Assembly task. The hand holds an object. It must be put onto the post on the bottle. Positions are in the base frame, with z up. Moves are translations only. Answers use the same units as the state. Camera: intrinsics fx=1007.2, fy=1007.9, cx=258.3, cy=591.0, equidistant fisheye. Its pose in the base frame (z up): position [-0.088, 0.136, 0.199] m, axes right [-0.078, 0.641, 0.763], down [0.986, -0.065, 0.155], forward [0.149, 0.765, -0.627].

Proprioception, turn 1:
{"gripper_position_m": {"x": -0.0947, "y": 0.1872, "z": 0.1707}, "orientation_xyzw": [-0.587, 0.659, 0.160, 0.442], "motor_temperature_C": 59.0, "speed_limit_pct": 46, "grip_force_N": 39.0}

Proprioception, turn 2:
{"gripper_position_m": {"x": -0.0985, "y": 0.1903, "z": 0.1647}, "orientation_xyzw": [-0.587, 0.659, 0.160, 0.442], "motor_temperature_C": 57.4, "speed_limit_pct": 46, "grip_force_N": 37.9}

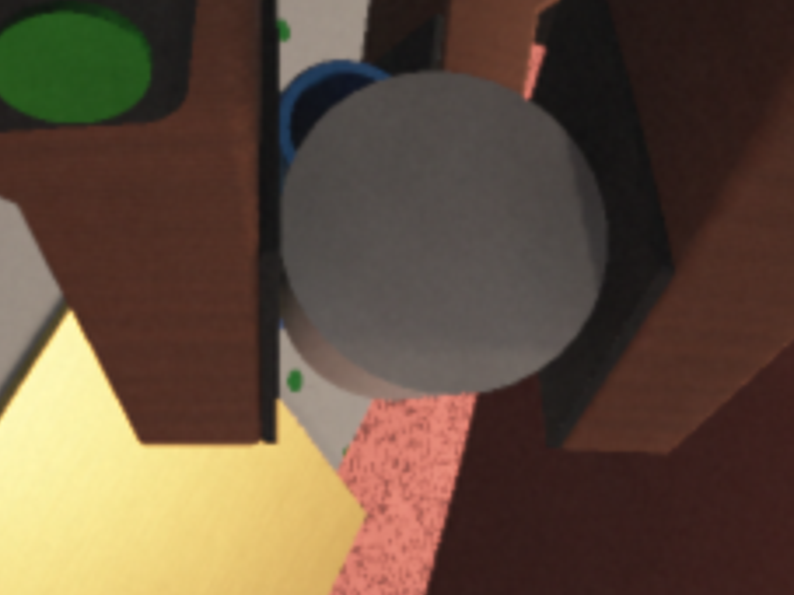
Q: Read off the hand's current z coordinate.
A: 0.1647
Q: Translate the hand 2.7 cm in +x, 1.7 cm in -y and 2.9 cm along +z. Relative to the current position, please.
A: {"x": 0.0270, "y": -0.0170, "z": 0.0290}
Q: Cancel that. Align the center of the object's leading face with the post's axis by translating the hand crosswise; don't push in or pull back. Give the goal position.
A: {"x": -0.1108, "y": 0.1880, "z": 0.1631}
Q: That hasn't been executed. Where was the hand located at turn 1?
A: {"x": -0.0947, "y": 0.1872, "z": 0.1707}
